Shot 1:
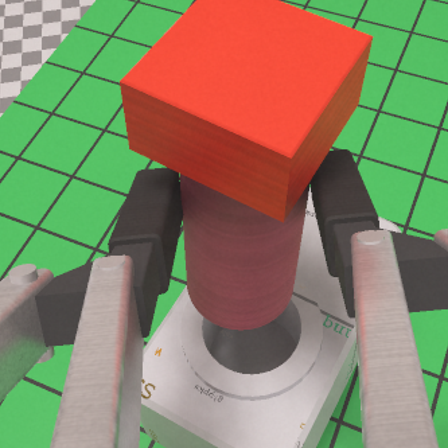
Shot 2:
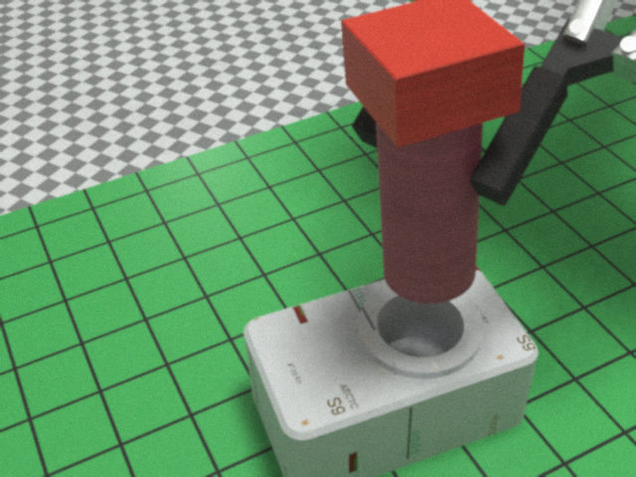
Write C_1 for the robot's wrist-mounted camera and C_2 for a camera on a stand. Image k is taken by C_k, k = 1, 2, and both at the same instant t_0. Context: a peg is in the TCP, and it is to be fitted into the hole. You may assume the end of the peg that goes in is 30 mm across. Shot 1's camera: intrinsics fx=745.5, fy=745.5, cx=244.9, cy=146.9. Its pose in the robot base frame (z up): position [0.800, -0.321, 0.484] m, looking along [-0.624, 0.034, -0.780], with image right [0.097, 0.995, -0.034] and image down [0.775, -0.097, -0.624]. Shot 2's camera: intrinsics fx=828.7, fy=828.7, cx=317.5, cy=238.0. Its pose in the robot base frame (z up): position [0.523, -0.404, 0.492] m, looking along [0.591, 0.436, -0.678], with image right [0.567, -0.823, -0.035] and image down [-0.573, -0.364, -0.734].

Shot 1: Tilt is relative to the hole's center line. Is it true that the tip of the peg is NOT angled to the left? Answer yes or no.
no
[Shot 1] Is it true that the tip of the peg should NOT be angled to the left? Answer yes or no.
yes
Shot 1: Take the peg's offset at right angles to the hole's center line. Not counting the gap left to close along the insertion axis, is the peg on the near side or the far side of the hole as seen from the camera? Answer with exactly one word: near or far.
far
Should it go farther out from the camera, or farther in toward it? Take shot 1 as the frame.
Farther in toward the camera, 0.8 mm.
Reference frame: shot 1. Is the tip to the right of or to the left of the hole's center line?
Left
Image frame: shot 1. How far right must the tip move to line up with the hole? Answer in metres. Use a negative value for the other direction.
0.0023
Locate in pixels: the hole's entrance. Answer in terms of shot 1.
(251, 326)
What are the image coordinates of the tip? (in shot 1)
(240, 280)
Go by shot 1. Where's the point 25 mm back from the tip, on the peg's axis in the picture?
(242, 231)
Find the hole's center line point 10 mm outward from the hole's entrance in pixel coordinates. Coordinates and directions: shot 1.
(250, 311)
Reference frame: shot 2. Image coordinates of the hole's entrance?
(420, 323)
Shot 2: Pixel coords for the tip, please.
(429, 271)
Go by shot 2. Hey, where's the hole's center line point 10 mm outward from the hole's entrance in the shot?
(421, 304)
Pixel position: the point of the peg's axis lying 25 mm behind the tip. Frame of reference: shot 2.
(429, 212)
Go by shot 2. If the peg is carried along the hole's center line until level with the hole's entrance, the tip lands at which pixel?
(424, 327)
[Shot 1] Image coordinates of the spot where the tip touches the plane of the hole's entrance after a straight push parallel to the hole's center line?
(243, 324)
